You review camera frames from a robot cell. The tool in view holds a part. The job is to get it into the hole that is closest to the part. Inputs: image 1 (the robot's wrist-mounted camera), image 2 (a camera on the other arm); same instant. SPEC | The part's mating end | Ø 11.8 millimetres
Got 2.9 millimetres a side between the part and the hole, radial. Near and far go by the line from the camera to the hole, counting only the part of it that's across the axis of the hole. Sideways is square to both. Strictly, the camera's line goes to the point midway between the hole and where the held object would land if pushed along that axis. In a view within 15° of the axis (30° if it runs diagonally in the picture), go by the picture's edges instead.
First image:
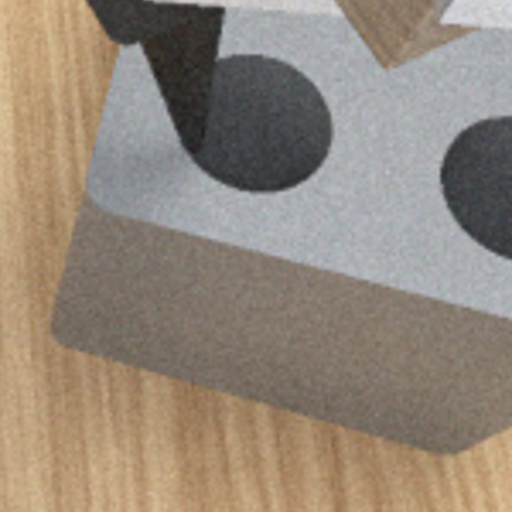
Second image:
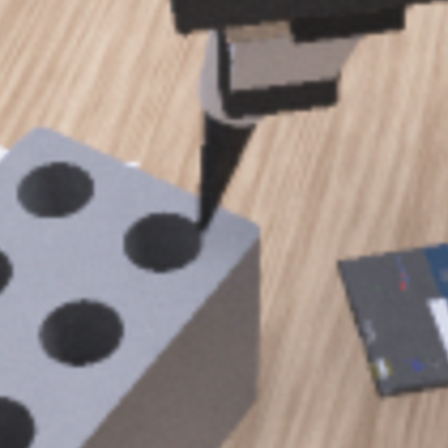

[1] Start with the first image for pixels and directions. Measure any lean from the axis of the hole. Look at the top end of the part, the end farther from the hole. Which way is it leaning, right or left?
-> Left

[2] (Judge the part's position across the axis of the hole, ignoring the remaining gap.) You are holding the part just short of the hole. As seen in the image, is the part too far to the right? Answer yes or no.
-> No

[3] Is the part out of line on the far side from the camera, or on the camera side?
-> On the camera side, 7 mm.

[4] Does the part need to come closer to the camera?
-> No.

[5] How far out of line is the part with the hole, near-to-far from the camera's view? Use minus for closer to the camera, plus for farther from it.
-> -7 mm
